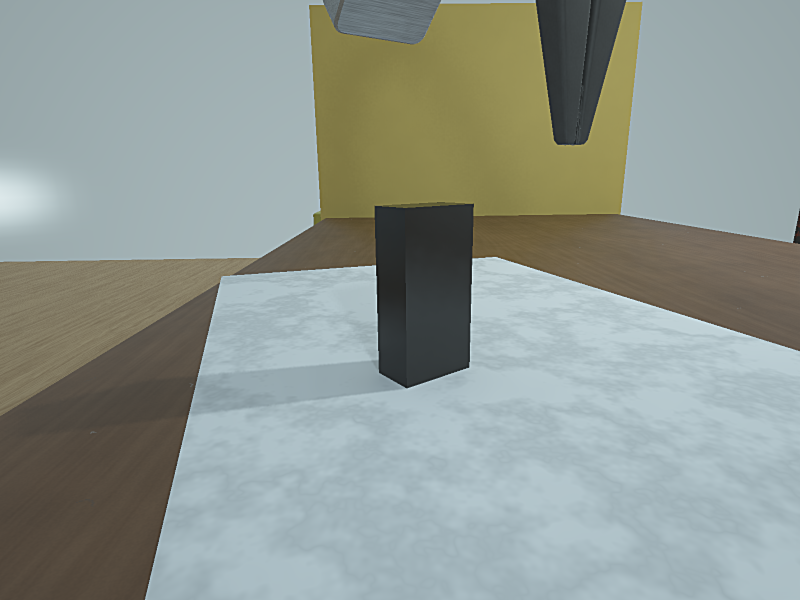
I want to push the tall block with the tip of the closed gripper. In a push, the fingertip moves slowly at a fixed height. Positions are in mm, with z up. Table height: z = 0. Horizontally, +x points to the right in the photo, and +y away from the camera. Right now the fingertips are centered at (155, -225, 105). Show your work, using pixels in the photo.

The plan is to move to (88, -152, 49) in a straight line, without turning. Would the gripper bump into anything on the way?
Path of the gripper's tip: (570, 144) to (385, 267)
Height above the table: 105 mm to 49 mm
After 64 mm, a finger hits the tall block at (433, 206).
Answer: Yes
